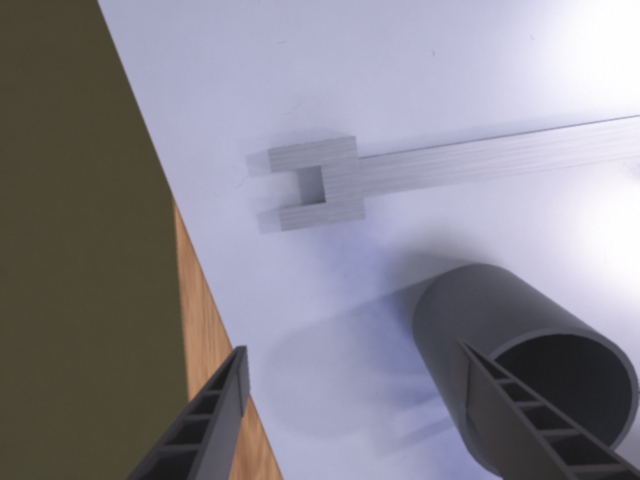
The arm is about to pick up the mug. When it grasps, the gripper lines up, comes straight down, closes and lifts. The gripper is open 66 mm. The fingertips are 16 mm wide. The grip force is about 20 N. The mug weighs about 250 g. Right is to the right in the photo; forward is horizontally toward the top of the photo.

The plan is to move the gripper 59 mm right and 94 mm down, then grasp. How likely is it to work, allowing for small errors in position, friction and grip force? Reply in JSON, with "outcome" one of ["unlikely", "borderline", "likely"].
{"outcome": "unlikely"}

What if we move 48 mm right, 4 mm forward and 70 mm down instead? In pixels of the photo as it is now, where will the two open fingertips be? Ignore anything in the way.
[368, 280] and [502, 276]

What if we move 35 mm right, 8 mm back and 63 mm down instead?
[342, 310] and [479, 305]
